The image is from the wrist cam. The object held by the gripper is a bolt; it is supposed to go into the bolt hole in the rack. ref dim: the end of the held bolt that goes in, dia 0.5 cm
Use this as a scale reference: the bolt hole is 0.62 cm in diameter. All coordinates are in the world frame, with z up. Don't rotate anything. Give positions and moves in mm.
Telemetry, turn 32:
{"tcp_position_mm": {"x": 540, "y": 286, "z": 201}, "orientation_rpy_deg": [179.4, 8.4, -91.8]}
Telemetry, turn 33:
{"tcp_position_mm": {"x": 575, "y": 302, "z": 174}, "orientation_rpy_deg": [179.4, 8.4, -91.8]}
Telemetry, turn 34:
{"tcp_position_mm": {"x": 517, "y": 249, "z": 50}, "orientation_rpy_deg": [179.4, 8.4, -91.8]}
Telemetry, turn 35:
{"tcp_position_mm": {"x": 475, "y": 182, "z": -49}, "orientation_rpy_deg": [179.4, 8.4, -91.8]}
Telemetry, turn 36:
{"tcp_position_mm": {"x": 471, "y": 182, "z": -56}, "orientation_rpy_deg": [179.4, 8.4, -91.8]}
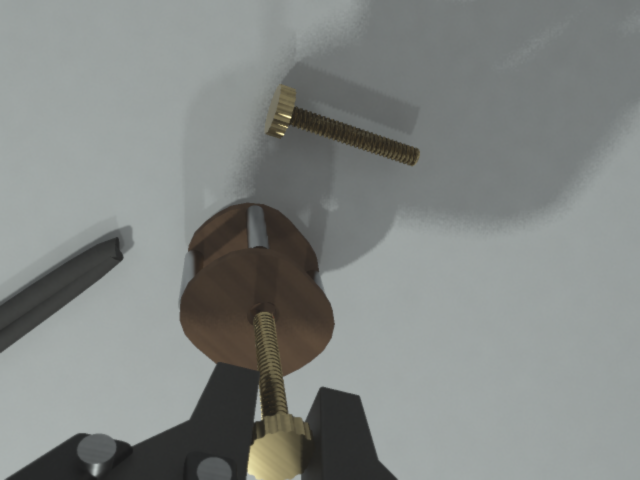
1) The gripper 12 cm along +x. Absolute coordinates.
{"x": 591, "y": 182, "z": -56}
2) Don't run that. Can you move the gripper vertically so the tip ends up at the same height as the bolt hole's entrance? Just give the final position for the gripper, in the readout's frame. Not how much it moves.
{"x": 471, "y": 182, "z": -58}
